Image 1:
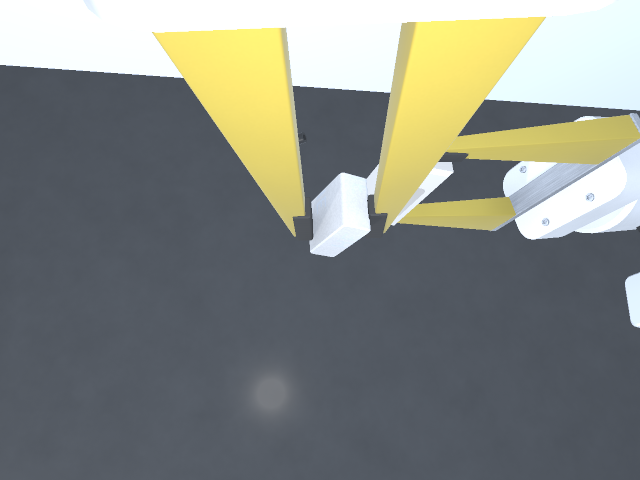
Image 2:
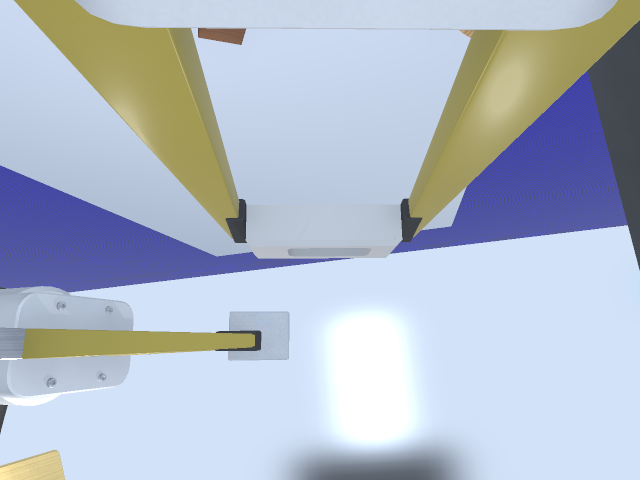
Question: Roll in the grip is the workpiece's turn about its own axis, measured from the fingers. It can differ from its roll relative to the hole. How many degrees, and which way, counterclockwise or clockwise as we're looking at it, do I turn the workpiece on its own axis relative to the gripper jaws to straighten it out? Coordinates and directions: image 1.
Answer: 28.9 degrees counterclockwise
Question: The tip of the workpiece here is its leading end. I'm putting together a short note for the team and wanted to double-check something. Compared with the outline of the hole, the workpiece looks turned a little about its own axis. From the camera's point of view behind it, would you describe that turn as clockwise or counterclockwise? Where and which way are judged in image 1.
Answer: Clockwise
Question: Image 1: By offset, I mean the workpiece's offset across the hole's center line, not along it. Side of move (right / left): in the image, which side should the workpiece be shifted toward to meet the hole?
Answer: Right
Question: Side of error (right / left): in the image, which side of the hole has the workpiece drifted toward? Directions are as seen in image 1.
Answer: Left
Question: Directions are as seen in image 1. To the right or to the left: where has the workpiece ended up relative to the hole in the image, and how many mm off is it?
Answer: To the left, 28.0 mm
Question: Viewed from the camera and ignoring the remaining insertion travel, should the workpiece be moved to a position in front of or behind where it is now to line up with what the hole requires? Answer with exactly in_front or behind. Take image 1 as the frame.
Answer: behind
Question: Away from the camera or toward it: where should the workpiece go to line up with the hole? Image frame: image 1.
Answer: Away from it
